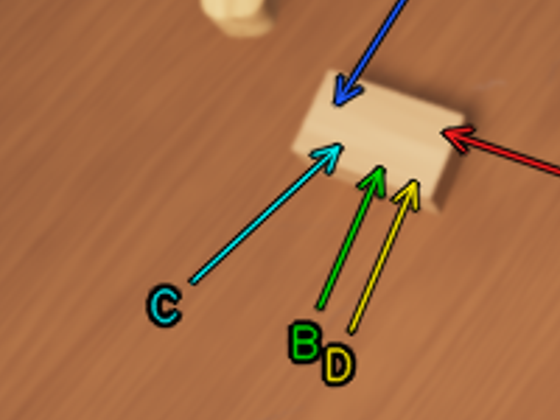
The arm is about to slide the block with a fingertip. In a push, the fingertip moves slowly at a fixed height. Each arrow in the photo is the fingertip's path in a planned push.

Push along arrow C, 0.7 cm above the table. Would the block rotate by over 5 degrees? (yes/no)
yes
